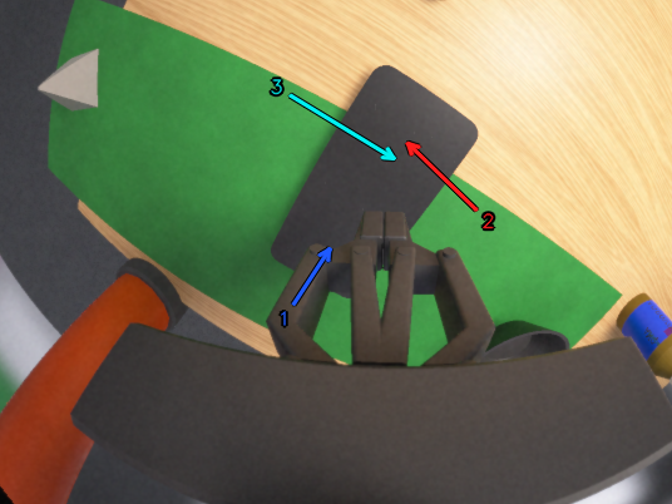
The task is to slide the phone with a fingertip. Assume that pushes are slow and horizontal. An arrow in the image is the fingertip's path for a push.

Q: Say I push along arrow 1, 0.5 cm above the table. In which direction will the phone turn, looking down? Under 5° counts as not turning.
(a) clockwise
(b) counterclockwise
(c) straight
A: c
